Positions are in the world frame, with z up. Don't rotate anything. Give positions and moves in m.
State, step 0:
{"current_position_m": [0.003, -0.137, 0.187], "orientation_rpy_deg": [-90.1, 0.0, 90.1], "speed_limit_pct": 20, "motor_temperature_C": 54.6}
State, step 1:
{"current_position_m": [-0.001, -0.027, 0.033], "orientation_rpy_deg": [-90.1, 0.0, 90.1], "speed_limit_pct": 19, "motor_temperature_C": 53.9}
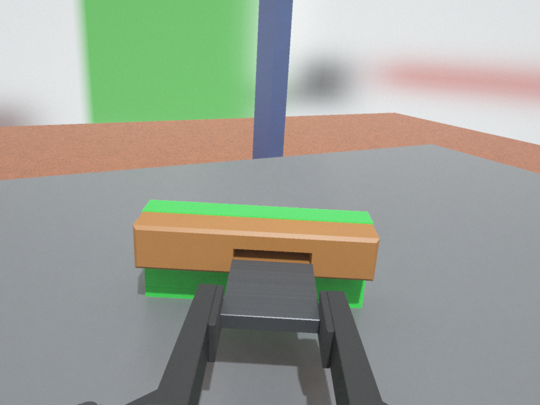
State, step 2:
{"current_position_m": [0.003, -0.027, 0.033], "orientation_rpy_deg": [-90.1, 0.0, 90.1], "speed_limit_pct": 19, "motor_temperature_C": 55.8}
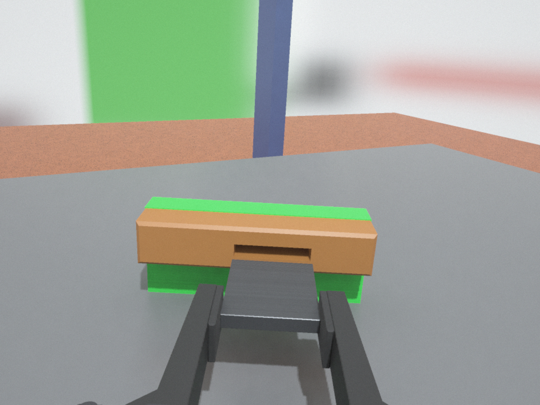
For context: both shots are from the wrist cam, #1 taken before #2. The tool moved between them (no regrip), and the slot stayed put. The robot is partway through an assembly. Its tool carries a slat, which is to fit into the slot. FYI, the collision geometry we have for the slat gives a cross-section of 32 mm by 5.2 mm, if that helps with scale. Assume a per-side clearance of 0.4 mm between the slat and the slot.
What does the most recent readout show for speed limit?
19%

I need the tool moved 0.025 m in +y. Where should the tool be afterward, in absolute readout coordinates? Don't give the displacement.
[0.003, -0.002, 0.033]
